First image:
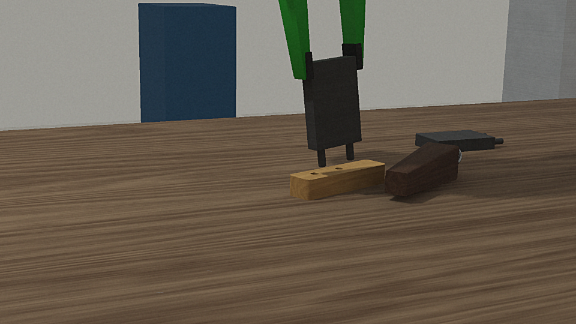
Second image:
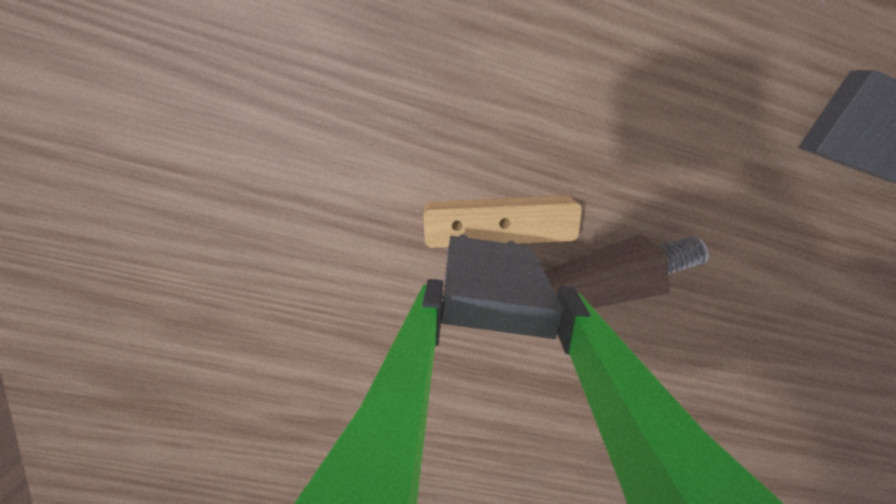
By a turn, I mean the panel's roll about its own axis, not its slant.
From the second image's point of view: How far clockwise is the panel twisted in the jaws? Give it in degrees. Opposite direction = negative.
5
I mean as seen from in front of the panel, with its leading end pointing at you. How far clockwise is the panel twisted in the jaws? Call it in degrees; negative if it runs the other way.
-5
